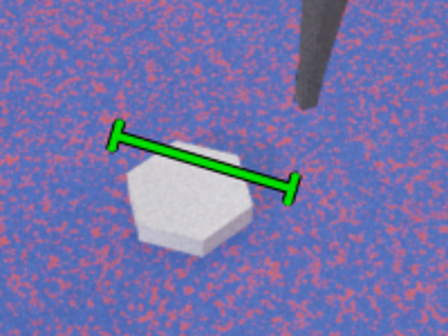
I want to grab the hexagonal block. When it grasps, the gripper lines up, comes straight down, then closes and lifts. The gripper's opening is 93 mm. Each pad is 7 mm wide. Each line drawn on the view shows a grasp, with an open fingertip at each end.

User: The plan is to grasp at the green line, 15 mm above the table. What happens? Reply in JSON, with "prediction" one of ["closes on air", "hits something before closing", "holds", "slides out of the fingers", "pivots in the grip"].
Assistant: {"prediction": "closes on air"}
